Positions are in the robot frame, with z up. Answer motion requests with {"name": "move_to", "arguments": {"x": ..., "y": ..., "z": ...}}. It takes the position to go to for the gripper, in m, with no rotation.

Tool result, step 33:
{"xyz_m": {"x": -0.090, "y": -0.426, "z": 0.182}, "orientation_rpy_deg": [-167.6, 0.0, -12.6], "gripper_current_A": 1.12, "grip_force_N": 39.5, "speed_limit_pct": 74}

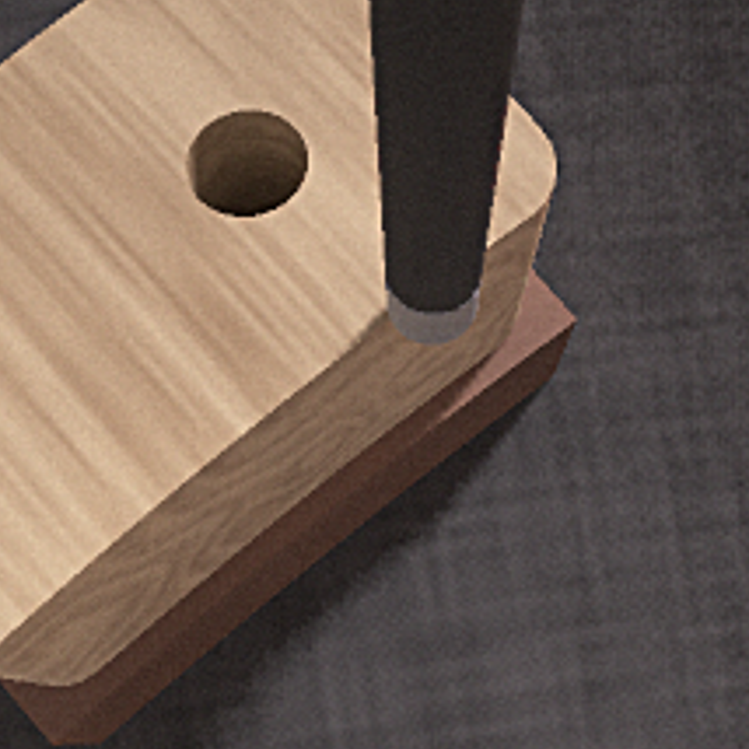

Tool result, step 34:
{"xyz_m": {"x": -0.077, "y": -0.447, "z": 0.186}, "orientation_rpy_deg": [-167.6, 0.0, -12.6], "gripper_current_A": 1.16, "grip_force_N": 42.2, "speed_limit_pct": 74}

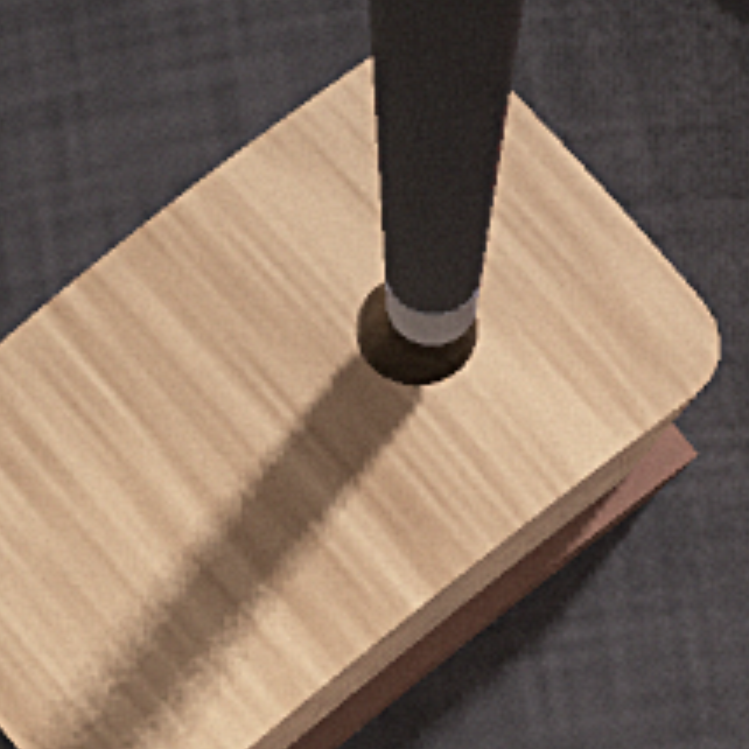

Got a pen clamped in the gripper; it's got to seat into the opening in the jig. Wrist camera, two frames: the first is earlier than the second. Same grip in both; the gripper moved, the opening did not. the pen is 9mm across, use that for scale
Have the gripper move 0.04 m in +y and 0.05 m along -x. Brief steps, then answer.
Now at {"x": -0.077, "y": -0.447, "z": 0.186}
Move by {"x": -0.050, "y": 0.040, "z": 0.000}
x: -0.077 - 0.050 = -0.127
y: -0.447 + 0.040 = -0.407
z: 0.186 + 0.000 = 0.186
Answer: {"name": "move_to", "arguments": {"x": -0.127, "y": -0.407, "z": 0.186}}
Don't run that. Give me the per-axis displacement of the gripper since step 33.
{"x": 0.013, "y": -0.021, "z": 0.004}
